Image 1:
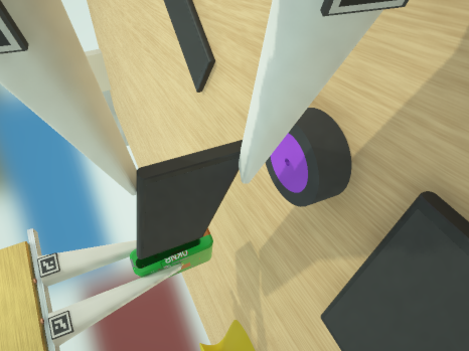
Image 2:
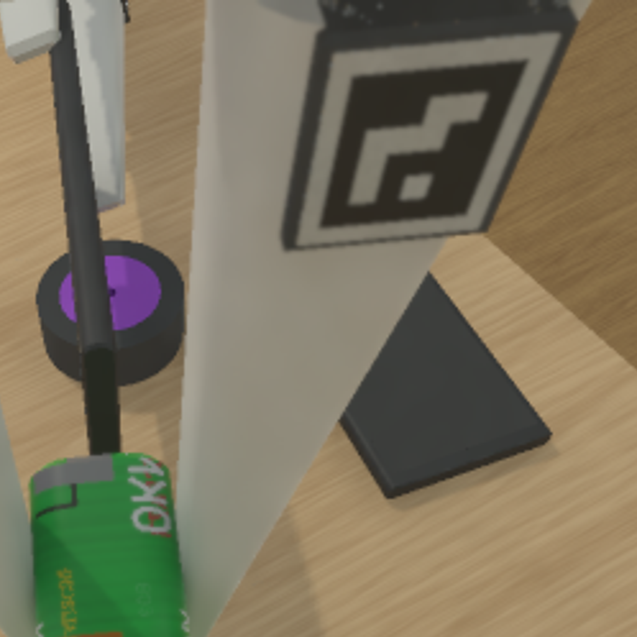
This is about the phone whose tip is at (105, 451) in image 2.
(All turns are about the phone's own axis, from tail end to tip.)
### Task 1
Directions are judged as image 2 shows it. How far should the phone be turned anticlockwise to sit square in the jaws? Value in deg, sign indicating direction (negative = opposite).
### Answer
17
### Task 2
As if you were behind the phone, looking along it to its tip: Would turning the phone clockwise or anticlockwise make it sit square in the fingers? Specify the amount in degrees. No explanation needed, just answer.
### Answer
17° clockwise
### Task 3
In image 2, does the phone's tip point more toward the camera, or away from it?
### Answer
toward
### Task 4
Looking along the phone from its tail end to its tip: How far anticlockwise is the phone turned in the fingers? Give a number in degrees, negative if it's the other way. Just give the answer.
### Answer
17
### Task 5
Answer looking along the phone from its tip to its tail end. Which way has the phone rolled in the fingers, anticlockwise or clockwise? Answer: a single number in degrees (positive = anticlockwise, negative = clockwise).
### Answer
-17
